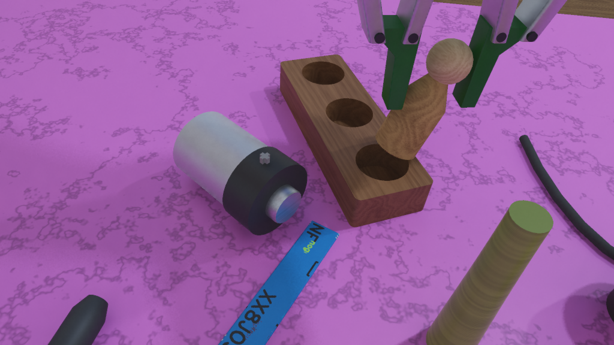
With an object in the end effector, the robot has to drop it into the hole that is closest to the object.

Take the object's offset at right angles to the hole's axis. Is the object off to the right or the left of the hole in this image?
The right
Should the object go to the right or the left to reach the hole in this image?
The left
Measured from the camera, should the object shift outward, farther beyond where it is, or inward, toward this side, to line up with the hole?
Inward
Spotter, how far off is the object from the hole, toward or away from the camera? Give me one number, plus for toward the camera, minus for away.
-9.8 mm
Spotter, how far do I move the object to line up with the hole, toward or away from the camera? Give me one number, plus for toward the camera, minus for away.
+9.8 mm
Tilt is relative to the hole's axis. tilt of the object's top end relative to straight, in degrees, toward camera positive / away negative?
-14.4°
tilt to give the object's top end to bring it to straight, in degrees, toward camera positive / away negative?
+14.4°
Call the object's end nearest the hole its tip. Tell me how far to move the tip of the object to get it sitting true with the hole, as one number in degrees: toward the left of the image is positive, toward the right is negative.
-16.7°
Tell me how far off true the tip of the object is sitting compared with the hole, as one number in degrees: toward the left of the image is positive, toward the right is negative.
16.7°
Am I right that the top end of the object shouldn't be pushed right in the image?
Yes
